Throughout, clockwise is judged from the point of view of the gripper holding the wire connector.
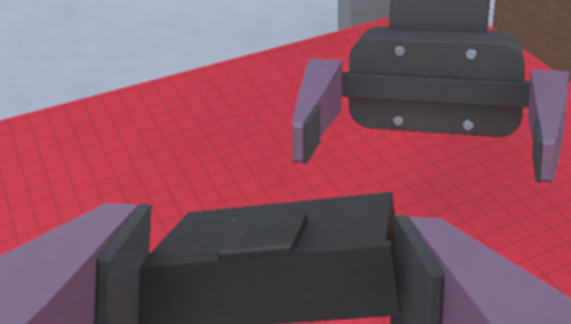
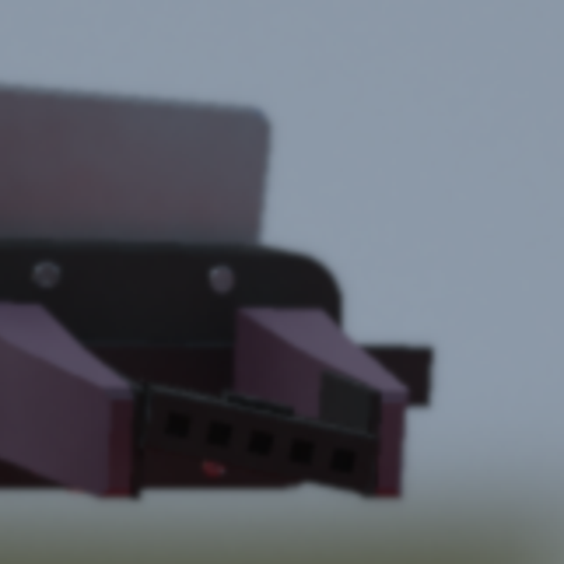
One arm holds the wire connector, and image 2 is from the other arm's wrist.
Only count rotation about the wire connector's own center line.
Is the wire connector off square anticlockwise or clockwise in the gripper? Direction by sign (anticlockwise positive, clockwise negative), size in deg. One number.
11

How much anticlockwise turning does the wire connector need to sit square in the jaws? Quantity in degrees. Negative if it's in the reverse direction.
-11
